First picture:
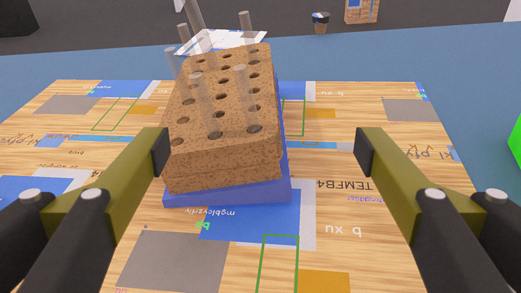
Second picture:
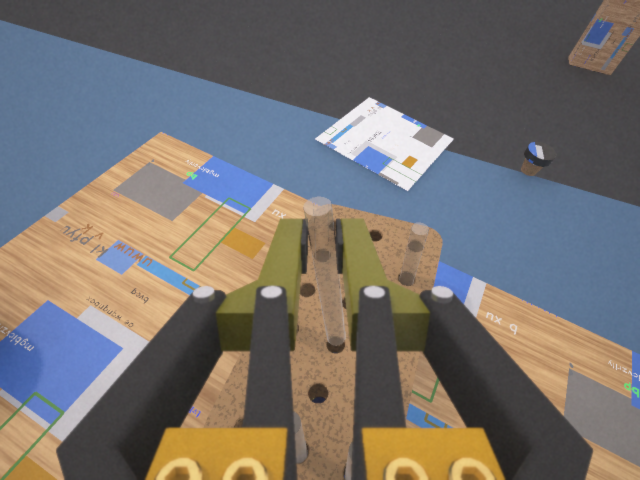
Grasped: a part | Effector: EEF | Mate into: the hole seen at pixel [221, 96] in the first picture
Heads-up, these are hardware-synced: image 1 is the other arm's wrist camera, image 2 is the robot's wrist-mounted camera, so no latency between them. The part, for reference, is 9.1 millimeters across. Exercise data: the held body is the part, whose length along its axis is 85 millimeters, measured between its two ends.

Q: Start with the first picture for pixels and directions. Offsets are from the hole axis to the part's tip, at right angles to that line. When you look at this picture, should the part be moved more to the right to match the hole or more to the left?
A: left
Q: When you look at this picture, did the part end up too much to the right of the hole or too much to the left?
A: right
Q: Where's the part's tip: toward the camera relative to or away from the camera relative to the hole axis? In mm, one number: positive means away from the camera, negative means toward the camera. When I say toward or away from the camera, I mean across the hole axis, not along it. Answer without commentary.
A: -10.6
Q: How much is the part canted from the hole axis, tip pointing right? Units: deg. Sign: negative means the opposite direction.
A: 5
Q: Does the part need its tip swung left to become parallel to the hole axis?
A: yes
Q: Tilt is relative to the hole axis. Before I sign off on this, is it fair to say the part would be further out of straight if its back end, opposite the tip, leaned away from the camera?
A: Yes
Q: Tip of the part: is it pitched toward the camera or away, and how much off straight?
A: Toward, 2°
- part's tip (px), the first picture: (214,67)
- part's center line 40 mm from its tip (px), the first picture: (194,15)
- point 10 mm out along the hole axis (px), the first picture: (217,85)
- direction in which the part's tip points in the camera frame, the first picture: [0.27, 0.77, 0.57]
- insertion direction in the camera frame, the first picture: [0.18, 0.78, 0.60]
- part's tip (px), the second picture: (336,337)
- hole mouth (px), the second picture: (335,344)
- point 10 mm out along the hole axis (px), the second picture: (335,335)
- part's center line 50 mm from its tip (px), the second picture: (327,273)
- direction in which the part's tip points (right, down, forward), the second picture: [0.10, 0.68, 0.73]
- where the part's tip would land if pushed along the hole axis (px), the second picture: (335,362)
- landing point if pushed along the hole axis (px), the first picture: (224,101)
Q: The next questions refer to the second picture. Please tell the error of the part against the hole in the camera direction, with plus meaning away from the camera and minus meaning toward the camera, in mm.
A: -10.7 mm
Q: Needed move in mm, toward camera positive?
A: -10.7 mm
